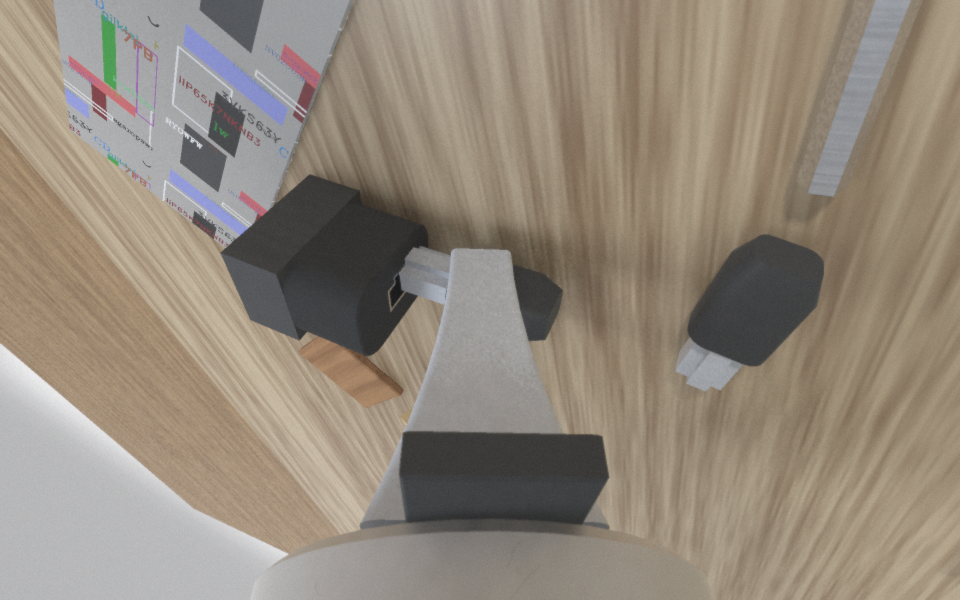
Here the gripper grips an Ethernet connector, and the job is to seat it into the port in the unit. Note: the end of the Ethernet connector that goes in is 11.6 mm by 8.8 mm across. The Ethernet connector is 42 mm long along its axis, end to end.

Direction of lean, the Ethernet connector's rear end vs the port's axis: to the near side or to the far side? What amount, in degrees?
near side, 2 degrees

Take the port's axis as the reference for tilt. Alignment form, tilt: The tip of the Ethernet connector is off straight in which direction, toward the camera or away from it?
The tip is off straight by 2° away from the camera.

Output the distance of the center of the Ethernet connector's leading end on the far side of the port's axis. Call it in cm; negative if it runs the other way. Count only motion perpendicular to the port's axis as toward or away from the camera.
0.1

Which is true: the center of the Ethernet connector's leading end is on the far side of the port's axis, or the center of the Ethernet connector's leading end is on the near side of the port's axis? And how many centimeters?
far side, 0.1 cm

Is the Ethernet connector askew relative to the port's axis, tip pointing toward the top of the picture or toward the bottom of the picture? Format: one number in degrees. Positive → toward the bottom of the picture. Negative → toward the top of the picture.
1

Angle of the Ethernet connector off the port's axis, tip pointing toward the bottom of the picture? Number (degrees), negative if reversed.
1
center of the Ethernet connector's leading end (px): [410, 267]
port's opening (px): [401, 285]
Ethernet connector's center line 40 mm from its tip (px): [548, 313]
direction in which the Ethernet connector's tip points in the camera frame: [-0.91, -0.31, 0.27]
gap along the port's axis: 0.0 cm
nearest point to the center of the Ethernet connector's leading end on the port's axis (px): [402, 286]
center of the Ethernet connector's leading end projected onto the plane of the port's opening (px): [409, 267]
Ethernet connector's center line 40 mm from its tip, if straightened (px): [547, 316]
